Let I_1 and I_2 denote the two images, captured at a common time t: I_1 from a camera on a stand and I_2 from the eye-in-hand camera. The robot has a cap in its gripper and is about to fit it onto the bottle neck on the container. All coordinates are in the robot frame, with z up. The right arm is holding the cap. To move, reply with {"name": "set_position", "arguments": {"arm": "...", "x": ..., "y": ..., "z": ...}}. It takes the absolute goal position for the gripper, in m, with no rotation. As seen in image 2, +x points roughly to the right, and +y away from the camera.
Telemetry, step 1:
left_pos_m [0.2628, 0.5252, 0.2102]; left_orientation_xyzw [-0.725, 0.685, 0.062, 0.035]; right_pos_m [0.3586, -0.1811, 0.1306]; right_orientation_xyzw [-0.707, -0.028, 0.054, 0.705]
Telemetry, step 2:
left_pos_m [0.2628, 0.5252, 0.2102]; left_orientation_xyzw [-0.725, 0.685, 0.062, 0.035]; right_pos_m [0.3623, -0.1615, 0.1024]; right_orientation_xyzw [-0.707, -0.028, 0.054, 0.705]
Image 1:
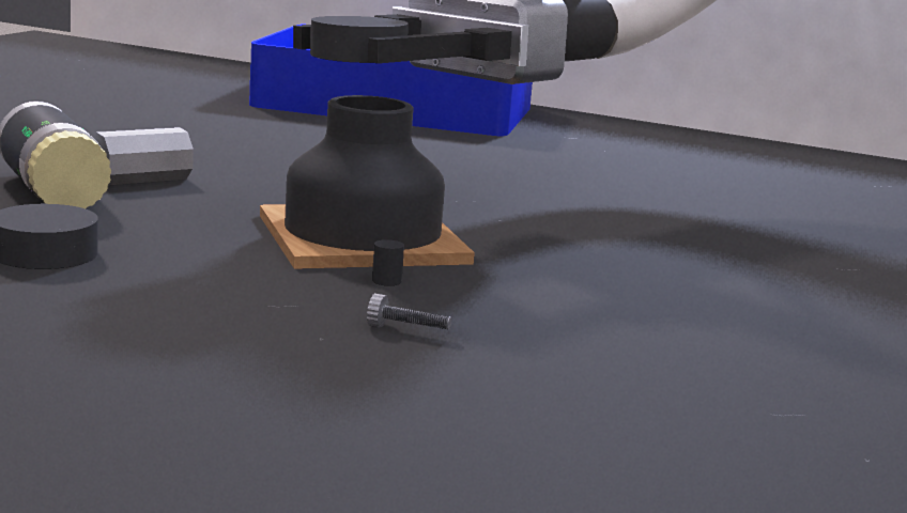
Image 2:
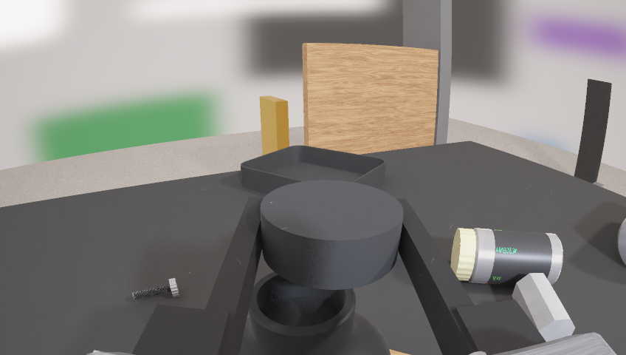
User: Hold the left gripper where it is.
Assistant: {"name": "set_position", "arguments": {"arm": "left", "x": 0.2628, "y": 0.5252, "z": 0.2102}}
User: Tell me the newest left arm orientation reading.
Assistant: [-0.725, 0.685, 0.062, 0.035]
